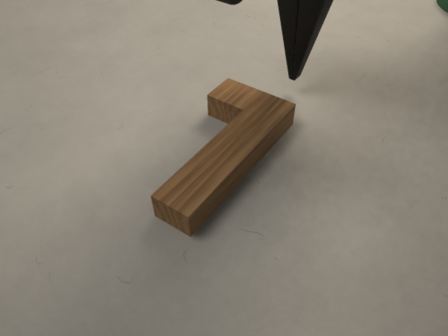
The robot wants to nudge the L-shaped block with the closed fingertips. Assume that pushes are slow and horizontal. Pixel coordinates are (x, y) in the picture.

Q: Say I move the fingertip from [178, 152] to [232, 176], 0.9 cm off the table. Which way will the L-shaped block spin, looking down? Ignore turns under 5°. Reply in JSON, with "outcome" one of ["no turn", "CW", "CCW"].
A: {"outcome": "CCW"}

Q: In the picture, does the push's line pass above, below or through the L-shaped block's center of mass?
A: Below it

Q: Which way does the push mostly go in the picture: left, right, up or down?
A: right
